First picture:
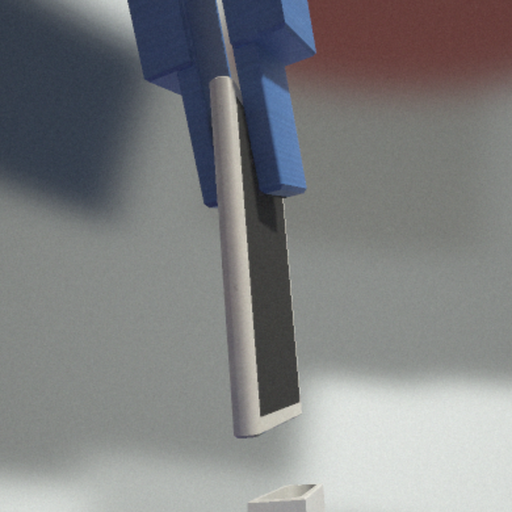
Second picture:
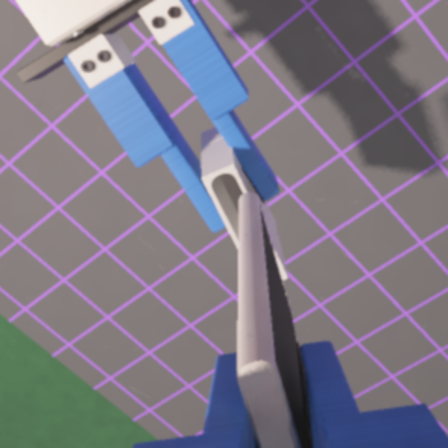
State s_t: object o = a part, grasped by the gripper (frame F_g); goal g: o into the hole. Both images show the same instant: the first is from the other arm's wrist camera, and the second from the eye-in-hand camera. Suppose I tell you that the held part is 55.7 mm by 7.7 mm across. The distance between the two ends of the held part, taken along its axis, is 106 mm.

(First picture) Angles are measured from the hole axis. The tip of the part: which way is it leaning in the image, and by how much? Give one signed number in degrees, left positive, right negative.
-2°
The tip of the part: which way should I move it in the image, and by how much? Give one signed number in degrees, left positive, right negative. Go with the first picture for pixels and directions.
2°
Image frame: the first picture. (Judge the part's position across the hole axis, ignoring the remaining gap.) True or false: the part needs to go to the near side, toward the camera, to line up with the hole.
True
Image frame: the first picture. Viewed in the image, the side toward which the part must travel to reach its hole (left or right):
Right
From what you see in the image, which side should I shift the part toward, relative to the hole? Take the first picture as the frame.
The right
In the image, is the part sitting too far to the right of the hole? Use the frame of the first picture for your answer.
No
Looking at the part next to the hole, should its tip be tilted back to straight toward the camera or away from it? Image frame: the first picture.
Its tip should be tilted back toward the camera.
